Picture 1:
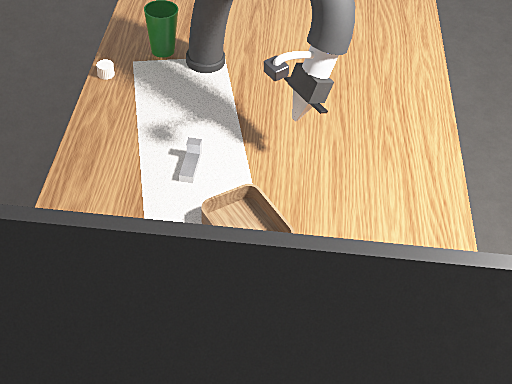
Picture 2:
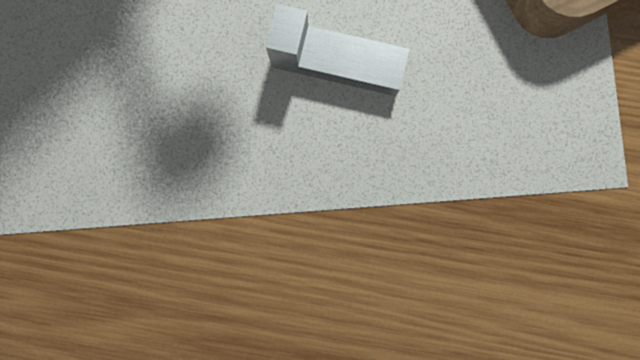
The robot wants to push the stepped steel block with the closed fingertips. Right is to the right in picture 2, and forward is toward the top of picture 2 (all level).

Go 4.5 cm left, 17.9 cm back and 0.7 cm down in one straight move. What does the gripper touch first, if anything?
Nothing
